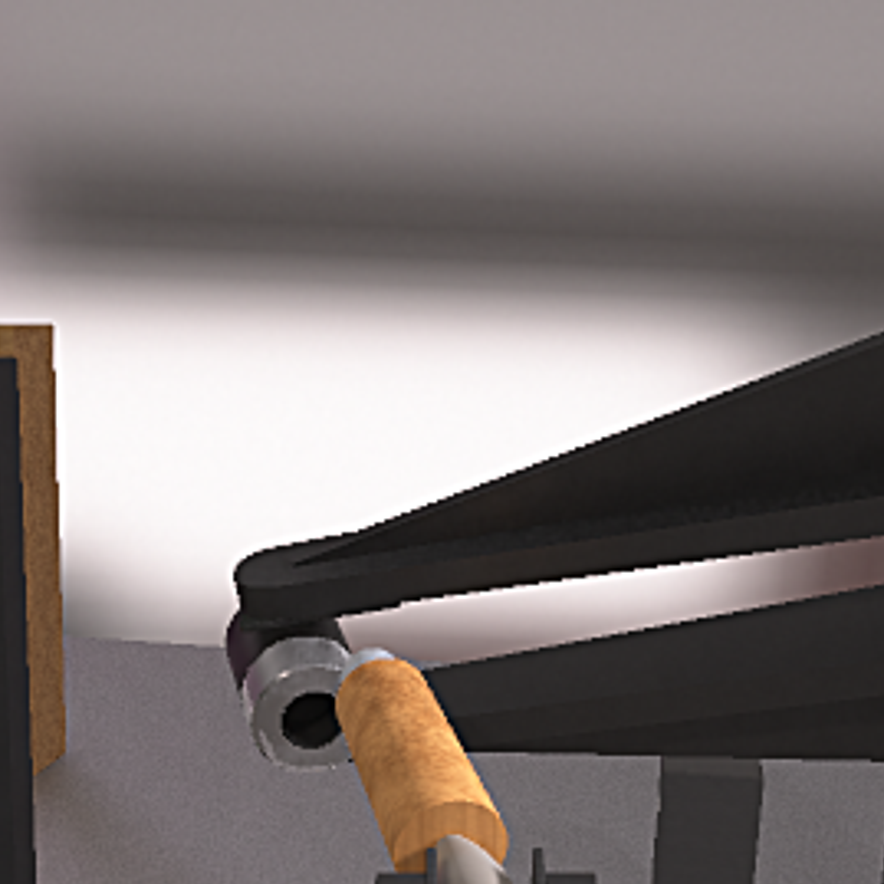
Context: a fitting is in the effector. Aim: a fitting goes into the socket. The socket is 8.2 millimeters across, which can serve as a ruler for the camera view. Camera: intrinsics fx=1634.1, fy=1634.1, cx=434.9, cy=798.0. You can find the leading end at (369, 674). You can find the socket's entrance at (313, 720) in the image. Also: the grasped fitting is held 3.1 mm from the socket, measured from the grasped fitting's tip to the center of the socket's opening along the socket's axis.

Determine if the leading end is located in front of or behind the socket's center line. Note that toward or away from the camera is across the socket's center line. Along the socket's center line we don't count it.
in front
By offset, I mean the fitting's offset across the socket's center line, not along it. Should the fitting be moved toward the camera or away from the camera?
away from the camera
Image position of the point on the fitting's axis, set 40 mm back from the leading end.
(448, 845)
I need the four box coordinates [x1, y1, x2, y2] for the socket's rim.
[282, 693, 343, 747]
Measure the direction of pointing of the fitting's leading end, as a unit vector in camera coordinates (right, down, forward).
[-0.25, -0.53, 0.81]
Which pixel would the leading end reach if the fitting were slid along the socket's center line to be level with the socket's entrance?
(364, 663)
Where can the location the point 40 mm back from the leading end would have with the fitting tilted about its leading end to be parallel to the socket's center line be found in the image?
(448, 845)
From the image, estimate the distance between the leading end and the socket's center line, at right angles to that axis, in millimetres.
10.4 mm
